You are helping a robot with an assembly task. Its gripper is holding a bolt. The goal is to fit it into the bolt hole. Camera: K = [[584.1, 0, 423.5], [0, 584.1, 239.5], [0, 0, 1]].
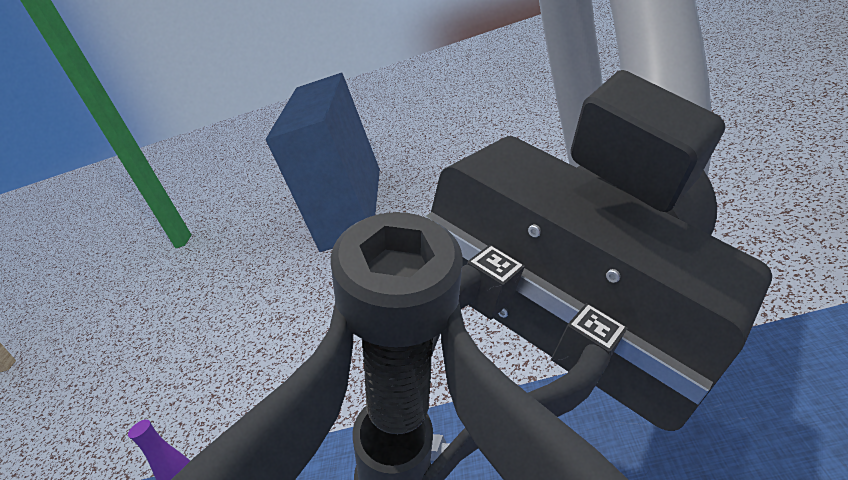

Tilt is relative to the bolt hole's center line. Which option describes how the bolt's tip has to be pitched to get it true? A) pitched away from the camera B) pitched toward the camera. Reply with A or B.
A

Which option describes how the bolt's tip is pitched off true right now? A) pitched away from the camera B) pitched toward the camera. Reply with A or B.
B

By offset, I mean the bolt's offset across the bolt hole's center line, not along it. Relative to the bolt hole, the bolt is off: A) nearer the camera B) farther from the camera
B

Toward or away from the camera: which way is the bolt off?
Away from the camera

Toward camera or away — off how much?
3.6 mm away from the camera.

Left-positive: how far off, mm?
-1.3 mm
